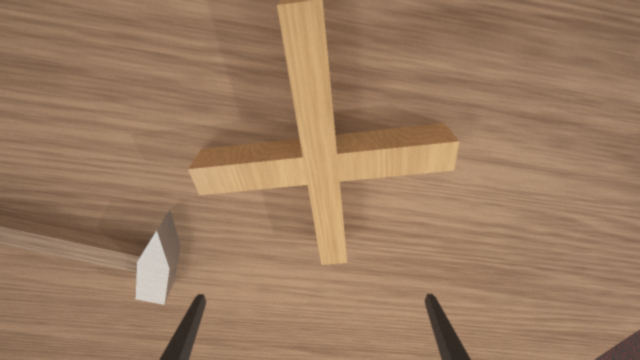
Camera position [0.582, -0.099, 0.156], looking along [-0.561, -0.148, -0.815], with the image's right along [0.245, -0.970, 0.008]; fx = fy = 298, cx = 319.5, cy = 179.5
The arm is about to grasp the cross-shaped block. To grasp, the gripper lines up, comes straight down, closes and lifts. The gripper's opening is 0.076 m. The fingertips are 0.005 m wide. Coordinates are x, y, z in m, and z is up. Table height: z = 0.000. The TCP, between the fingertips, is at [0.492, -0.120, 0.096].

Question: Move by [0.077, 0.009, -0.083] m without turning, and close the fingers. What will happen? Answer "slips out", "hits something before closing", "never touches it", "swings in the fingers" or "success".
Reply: success

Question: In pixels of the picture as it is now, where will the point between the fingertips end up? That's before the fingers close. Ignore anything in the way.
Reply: [338, 13]

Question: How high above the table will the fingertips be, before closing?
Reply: 0.013 m
